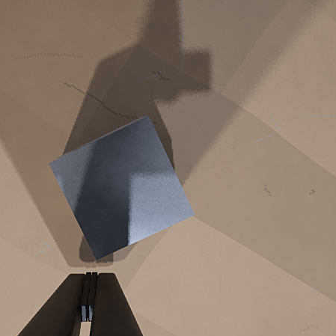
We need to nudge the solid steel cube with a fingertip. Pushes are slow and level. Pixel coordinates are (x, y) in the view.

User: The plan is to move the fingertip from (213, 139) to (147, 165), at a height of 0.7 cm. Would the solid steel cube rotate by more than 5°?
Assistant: No.
